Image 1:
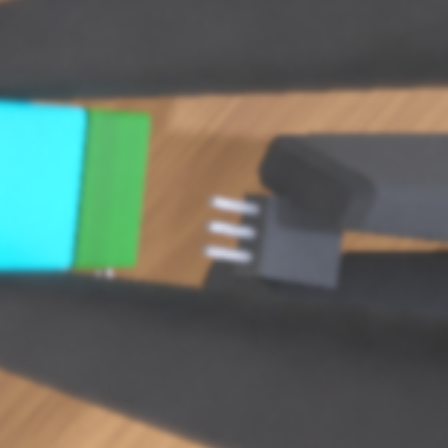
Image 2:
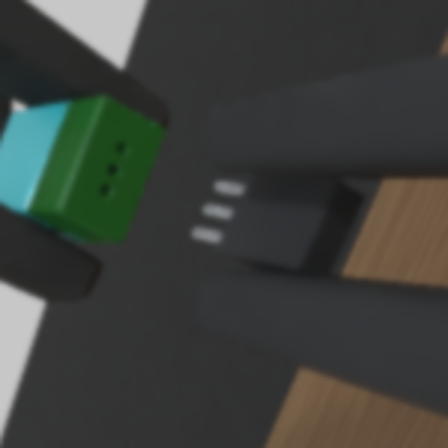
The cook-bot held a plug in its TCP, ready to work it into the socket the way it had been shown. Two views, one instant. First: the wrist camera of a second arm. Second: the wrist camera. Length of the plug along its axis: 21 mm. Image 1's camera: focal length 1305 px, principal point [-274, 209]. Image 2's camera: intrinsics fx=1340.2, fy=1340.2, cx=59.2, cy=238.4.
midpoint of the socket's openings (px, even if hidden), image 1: [107, 186]
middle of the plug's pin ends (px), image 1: [207, 225]
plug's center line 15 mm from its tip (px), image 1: [296, 241]
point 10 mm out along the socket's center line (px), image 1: [178, 188]
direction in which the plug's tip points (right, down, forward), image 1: [-0.84, -0.13, -0.53]
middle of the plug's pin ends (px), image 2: [207, 209]
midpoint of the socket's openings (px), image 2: [114, 170]
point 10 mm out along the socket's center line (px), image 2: [161, 166]
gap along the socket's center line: 18 mm
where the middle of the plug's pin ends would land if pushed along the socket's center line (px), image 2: [118, 210]
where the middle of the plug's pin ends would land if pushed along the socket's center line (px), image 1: [84, 223]
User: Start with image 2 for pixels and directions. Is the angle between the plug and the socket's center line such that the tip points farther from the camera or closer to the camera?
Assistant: farther
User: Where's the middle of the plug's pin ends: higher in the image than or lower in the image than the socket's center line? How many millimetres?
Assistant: 5 mm lower
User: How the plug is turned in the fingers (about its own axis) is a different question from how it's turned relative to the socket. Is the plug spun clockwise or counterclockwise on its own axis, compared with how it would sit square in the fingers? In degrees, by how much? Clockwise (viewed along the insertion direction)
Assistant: 23° clockwise
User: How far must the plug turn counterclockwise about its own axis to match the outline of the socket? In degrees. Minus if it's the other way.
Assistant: 2
